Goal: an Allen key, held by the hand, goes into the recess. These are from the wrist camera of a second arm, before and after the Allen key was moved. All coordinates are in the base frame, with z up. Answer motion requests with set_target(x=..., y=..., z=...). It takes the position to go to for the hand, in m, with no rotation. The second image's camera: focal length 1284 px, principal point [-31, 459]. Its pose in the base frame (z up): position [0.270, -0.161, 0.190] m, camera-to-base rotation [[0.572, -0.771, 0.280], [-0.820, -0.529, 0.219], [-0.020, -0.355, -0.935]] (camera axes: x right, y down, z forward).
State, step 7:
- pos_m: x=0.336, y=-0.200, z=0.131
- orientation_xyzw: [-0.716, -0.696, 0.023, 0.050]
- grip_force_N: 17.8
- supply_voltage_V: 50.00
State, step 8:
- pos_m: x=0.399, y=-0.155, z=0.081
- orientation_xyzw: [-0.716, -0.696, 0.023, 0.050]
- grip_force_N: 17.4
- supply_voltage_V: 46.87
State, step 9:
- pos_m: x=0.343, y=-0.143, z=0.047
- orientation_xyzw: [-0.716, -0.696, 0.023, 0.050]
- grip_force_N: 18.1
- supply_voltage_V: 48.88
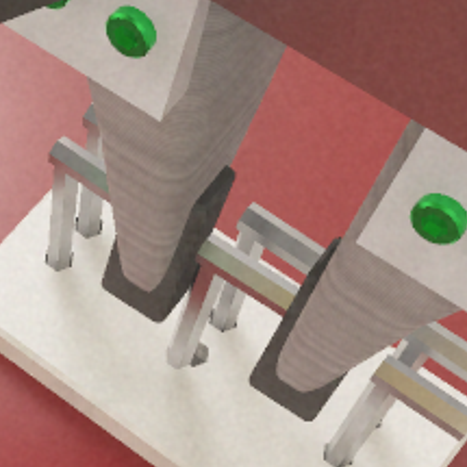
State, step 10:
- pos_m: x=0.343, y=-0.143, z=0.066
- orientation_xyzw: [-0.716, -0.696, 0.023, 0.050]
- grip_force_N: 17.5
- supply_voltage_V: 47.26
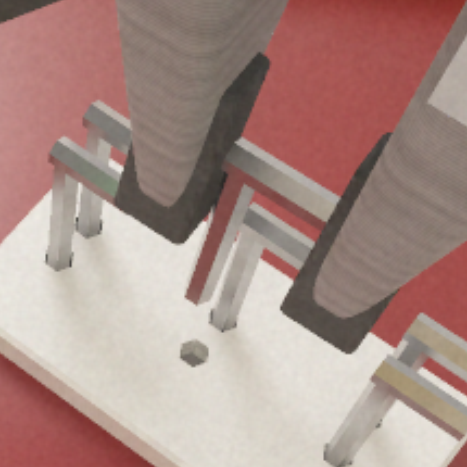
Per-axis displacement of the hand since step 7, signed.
x=0.007, y=0.057, z=-0.065

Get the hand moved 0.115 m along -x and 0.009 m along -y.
set_target(x=0.228, y=-0.152, z=0.066)
